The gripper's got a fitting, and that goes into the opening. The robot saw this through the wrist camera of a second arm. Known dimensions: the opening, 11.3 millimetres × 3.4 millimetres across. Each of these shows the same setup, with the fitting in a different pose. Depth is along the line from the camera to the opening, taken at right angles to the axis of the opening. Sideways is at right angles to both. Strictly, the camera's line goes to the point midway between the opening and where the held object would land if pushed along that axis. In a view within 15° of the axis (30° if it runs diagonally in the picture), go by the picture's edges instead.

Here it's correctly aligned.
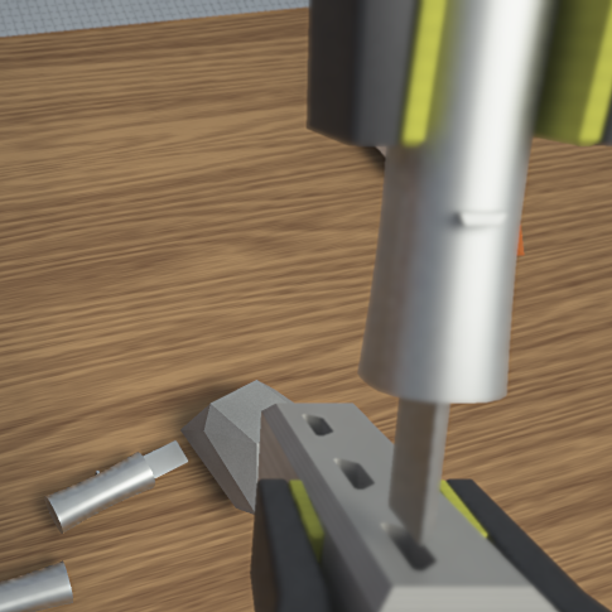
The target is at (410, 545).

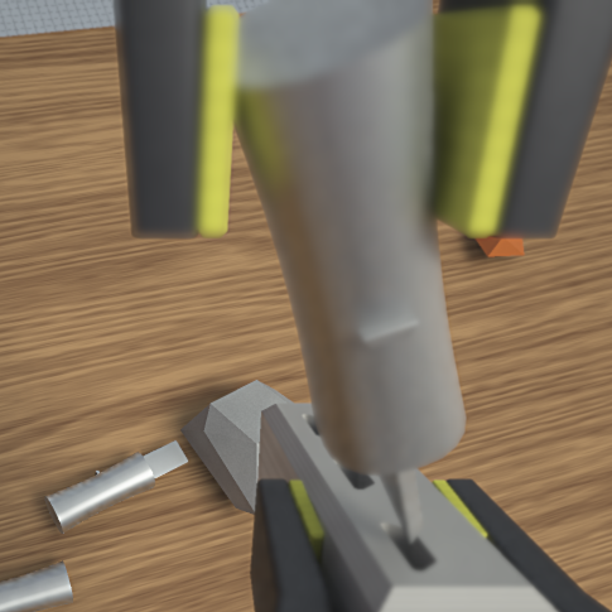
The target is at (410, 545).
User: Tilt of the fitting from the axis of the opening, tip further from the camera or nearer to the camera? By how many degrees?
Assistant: 33° further
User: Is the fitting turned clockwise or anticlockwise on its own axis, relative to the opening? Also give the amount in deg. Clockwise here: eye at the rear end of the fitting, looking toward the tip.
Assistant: 0°
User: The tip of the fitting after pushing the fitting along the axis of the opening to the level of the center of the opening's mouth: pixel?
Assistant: (400, 533)
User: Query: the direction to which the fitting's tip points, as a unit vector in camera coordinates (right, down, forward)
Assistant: [0.35, 0.68, 0.64]

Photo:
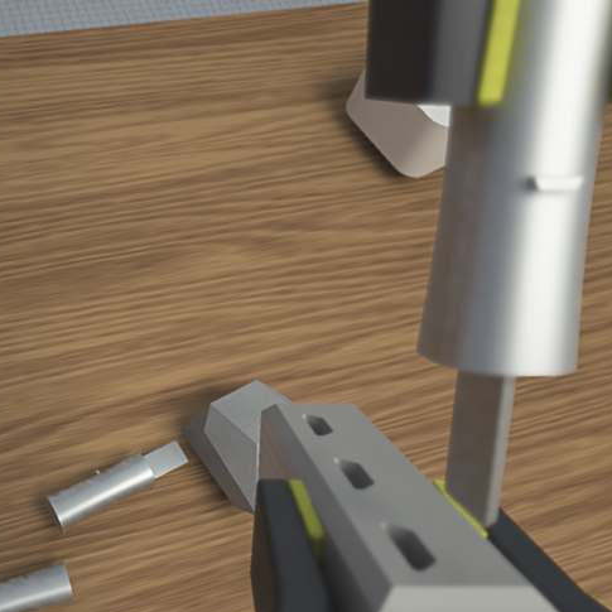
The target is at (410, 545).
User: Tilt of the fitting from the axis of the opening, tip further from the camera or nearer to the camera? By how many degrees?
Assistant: 1° nearer
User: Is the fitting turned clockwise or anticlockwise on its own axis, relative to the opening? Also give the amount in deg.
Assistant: 0°
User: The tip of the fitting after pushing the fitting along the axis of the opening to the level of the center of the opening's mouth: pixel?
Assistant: (466, 553)
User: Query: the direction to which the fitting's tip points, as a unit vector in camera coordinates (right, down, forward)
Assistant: [0.00, 0.97, 0.25]

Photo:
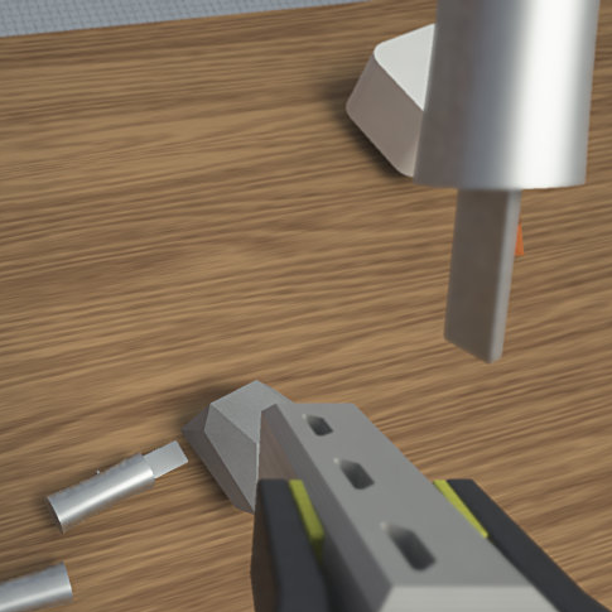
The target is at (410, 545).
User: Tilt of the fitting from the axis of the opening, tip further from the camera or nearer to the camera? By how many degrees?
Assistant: 3° further
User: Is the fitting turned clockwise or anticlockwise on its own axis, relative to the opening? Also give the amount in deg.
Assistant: 2° anticlockwise
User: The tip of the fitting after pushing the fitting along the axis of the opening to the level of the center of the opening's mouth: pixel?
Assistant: (448, 548)
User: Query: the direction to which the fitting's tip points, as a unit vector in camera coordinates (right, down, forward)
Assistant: [0.04, 0.95, 0.31]

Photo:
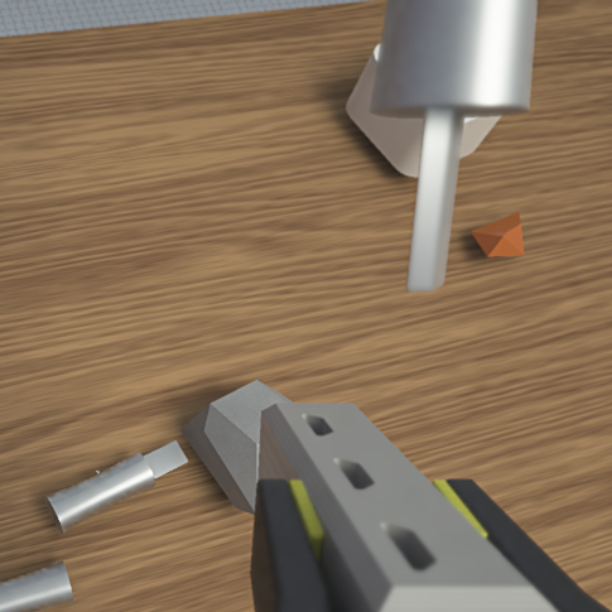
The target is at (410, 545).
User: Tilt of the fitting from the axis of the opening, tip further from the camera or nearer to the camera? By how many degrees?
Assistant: 0°
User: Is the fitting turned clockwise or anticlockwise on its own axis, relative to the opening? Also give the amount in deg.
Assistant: 32° clockwise
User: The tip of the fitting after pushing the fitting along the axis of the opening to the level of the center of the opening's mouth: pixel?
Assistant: (398, 546)
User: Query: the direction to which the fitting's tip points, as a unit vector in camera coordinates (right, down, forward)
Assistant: [-0.01, 0.96, 0.26]

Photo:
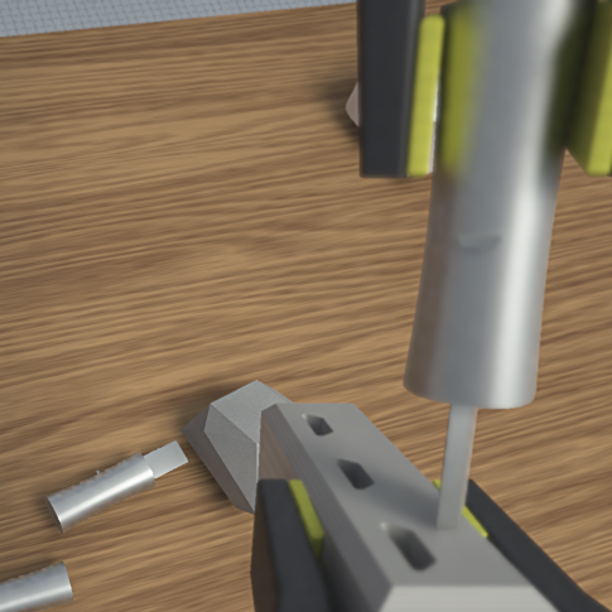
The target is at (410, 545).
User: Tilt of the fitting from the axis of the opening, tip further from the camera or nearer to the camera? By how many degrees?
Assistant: 3° further
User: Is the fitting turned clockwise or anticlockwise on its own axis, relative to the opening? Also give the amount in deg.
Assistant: 31° clockwise
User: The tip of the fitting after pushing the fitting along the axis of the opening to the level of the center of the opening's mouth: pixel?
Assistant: (450, 517)
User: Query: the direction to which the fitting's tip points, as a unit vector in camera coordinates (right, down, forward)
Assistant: [0.02, 0.95, 0.32]

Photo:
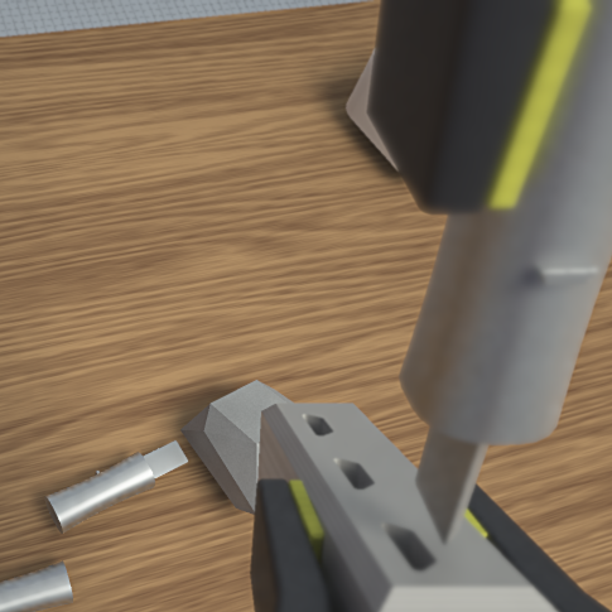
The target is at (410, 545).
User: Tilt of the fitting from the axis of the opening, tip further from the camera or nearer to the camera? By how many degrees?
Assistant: 20° further
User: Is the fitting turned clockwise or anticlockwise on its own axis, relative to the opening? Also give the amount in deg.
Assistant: 0°
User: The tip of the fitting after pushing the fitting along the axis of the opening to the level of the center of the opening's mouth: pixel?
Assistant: (434, 540)
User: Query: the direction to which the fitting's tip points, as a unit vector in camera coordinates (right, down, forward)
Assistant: [0.03, 0.81, 0.59]
